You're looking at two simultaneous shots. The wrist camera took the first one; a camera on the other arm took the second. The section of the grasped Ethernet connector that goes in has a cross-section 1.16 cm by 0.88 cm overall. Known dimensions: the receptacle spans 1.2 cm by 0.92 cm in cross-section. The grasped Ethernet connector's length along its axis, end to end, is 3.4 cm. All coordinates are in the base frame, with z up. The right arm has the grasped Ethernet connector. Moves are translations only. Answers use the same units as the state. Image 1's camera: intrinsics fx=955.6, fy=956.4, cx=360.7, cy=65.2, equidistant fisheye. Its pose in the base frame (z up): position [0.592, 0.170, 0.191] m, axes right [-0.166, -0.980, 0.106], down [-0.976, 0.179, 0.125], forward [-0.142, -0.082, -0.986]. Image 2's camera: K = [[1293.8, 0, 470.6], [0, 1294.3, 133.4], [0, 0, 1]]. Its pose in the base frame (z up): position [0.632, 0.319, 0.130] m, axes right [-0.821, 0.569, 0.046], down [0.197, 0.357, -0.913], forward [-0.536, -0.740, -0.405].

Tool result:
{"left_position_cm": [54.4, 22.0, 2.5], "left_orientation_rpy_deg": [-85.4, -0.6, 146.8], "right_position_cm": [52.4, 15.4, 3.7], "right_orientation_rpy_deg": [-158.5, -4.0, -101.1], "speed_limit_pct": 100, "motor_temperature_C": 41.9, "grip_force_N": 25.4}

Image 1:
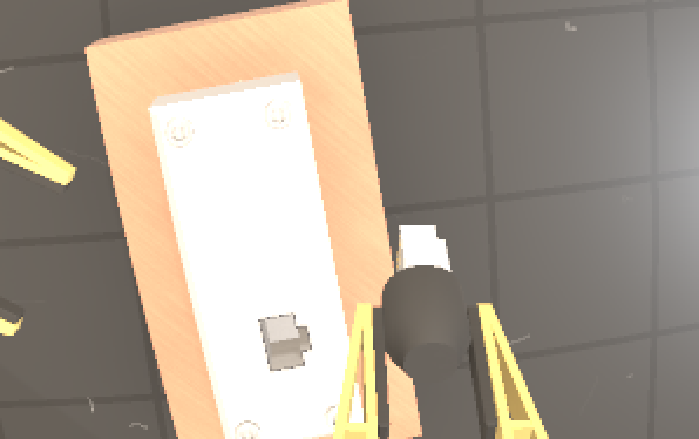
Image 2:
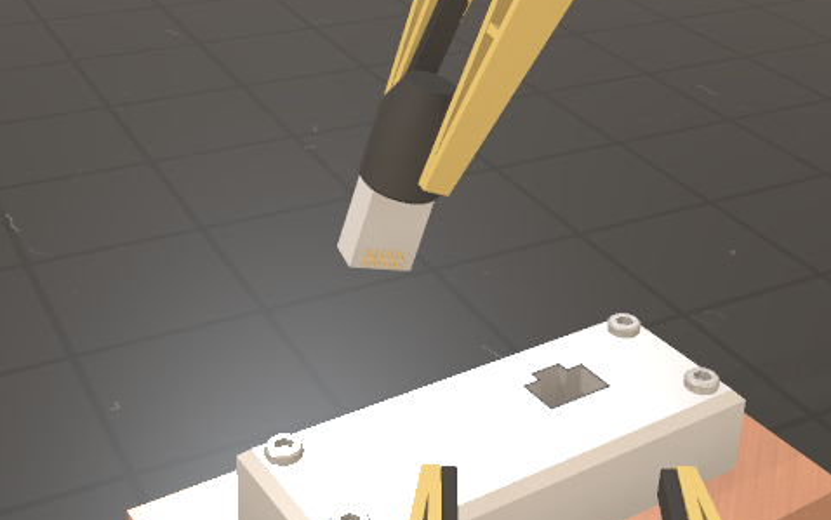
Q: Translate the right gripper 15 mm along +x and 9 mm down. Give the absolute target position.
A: [53.9, 15.4, 2.8]
